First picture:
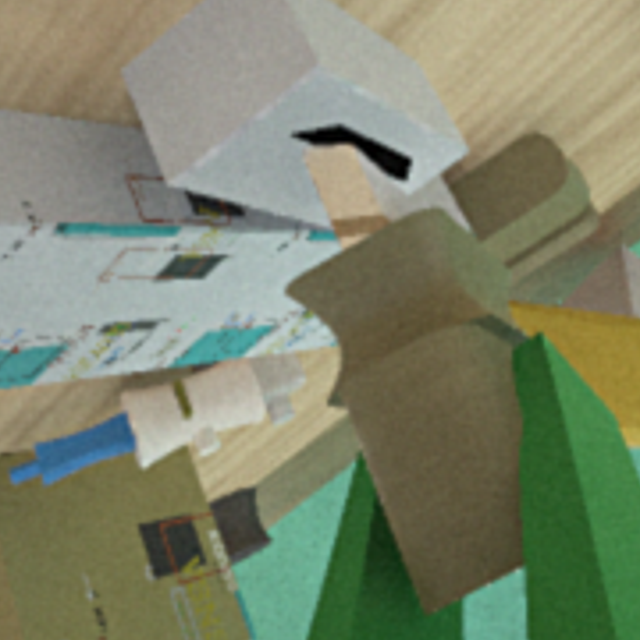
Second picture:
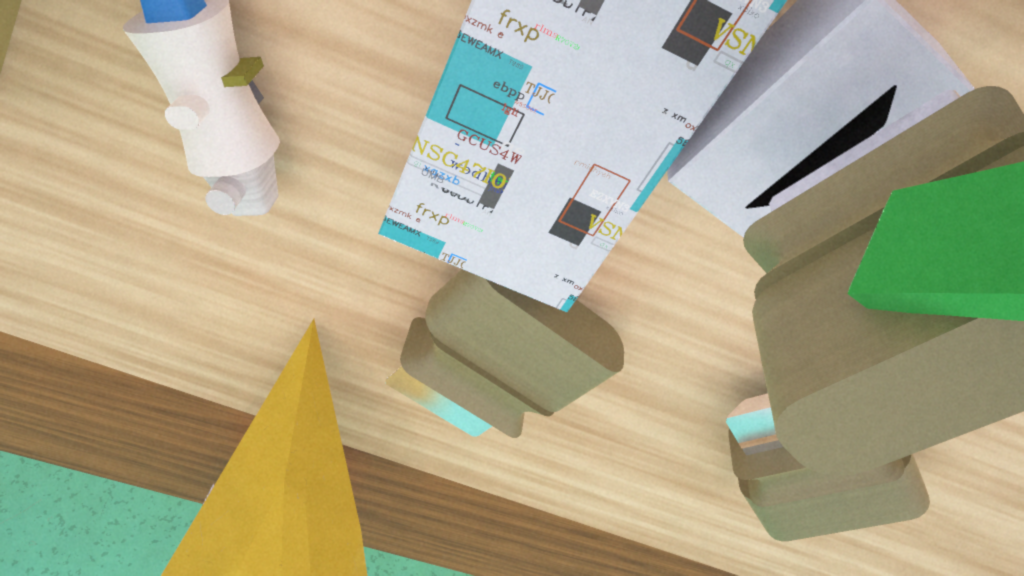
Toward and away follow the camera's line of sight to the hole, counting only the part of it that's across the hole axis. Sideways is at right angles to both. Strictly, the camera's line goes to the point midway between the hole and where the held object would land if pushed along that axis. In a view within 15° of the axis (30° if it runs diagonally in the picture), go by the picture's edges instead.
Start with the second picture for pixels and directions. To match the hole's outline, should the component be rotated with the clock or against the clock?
against
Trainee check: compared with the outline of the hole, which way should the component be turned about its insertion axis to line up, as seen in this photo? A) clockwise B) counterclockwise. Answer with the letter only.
B
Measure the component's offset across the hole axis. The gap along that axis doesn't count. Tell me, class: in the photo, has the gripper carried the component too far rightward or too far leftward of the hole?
It has carried it too far rightward.
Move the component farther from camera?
Yes
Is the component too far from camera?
No
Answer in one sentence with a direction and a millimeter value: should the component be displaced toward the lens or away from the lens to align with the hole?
It should be displaced 2.1 mm away from the lens.
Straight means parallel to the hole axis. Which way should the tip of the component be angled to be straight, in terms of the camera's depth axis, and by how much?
Toward the camera, 3°
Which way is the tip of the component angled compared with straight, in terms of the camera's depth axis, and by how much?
Away from the camera, 3°
